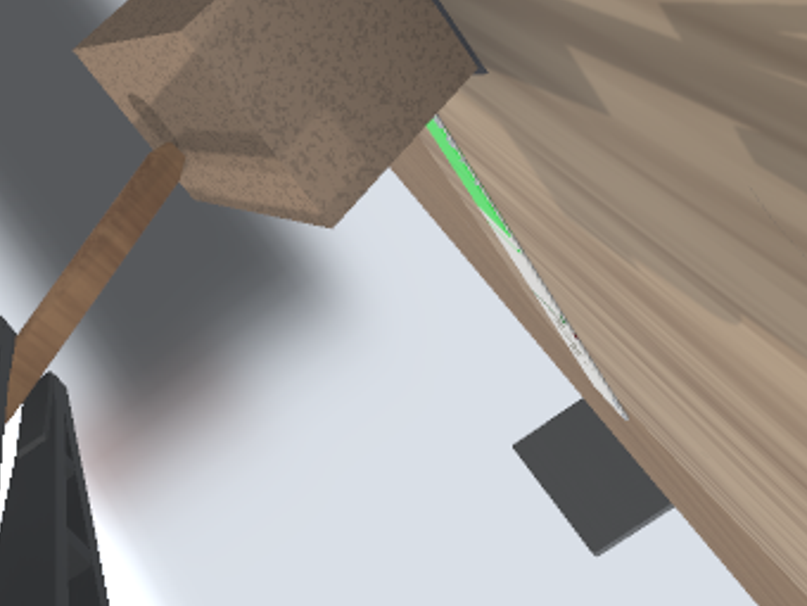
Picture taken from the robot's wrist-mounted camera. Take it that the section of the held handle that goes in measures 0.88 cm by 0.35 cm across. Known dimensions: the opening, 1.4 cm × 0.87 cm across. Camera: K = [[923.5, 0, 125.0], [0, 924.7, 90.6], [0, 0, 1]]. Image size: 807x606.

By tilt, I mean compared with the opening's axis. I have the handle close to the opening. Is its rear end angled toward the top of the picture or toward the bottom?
Bottom
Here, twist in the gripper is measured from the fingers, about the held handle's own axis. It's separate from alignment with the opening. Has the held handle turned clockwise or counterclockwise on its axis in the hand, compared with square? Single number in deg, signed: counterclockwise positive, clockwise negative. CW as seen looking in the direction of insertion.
-16.1
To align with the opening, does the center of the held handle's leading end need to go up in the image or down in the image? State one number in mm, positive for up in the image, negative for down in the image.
6.8
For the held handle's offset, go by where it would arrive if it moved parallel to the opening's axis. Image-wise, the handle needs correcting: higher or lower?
Higher
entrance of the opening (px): [153, 121]
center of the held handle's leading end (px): [176, 149]
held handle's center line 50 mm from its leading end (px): [14, 376]
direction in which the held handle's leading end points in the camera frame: [0.58, -0.77, 0.26]
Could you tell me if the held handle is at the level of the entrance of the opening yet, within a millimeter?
yes
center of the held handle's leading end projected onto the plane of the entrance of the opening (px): [178, 147]
